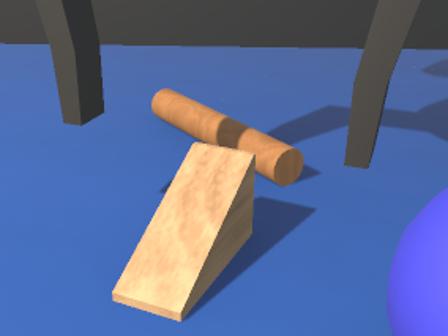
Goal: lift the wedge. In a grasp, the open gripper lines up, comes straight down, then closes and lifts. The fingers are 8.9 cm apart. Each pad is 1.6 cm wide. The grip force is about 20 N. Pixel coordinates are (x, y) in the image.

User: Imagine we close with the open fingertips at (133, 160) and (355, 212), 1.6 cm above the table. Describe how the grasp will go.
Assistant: It's held firmly, and lifts cleanly.
